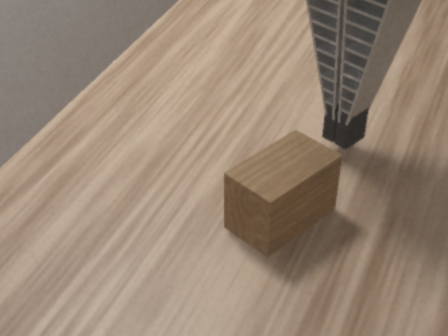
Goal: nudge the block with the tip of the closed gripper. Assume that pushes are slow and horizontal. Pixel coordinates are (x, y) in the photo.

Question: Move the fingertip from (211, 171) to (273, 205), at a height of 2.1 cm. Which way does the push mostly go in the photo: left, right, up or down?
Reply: right

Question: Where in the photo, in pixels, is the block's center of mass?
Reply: (282, 191)

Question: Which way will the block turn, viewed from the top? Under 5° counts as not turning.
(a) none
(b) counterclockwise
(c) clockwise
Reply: b
